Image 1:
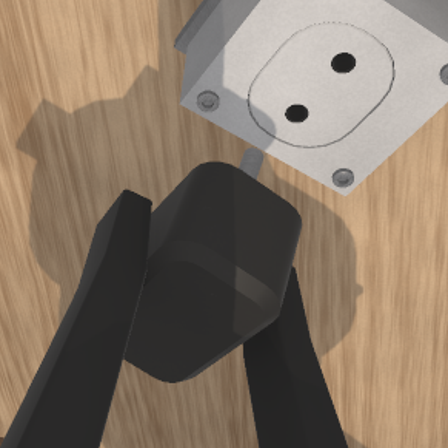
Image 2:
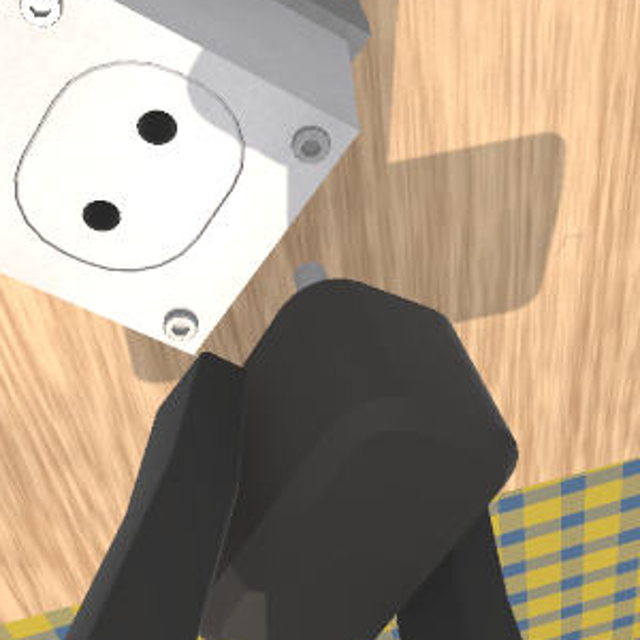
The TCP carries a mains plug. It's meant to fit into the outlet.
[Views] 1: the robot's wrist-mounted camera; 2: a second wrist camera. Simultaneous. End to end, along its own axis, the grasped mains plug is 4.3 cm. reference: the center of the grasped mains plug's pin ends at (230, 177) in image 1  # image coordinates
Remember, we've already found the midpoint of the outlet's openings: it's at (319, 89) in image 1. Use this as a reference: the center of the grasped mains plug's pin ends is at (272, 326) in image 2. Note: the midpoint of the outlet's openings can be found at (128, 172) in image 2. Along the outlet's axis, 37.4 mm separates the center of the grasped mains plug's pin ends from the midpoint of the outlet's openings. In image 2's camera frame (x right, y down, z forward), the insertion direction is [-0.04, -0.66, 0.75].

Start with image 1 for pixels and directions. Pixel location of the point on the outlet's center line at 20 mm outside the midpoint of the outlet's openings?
(323, 137)
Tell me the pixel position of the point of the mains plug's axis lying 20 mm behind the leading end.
(207, 240)
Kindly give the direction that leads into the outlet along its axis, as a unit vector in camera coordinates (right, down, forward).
[0.08, -0.67, 0.74]
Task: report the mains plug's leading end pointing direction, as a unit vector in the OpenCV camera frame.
[0.28, -0.66, 0.70]
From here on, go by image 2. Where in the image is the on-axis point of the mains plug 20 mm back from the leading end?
(309, 422)
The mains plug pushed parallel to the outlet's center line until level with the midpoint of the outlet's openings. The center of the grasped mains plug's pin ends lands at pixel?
(266, 174)
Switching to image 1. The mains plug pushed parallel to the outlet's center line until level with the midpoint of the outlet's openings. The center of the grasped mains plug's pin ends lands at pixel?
(235, 82)
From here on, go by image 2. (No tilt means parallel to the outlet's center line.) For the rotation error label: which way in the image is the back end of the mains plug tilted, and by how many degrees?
Right, 11.7°
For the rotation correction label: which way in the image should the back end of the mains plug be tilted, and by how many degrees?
Left, 11.7°
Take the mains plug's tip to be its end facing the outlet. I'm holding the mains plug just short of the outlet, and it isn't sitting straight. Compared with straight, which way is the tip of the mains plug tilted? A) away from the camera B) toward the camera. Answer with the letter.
A
